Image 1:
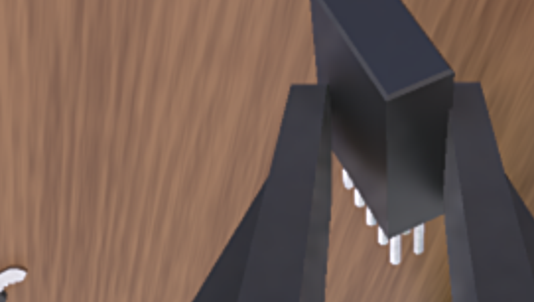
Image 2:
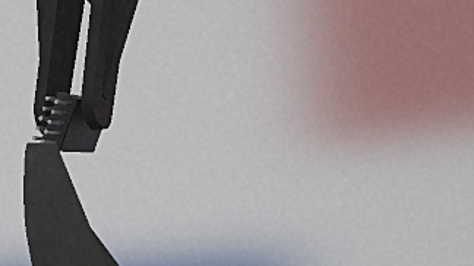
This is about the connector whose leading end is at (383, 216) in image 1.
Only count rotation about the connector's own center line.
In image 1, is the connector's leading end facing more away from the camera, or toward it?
Away
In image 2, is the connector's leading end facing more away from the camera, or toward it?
Toward
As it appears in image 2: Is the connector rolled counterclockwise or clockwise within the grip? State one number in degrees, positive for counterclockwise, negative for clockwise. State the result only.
-27.4
